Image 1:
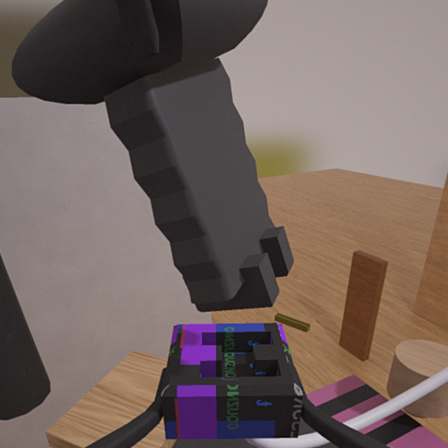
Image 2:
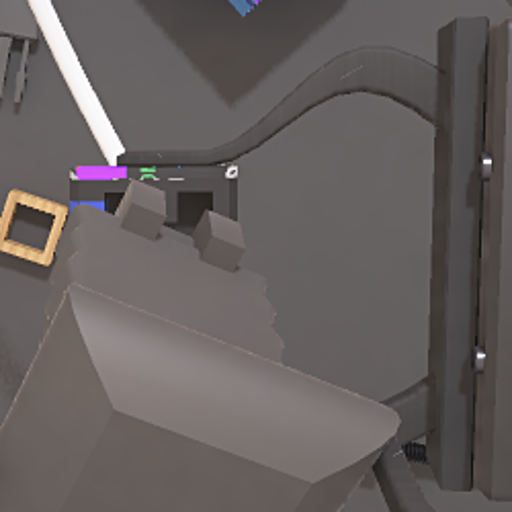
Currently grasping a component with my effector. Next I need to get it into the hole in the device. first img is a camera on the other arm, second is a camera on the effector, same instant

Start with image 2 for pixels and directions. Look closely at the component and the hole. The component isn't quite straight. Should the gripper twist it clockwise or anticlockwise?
anticlockwise
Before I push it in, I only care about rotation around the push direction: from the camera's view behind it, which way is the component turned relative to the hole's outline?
Clockwise
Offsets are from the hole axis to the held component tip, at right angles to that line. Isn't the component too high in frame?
Yes
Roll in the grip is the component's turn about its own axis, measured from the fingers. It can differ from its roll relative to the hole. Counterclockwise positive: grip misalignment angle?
-25.1°
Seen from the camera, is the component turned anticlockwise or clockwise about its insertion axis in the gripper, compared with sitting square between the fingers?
Clockwise
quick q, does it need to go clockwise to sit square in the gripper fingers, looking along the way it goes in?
no
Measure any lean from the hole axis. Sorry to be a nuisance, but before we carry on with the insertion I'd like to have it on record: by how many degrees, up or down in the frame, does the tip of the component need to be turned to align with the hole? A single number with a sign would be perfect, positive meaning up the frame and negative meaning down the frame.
-19.5°
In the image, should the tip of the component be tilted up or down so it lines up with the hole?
down
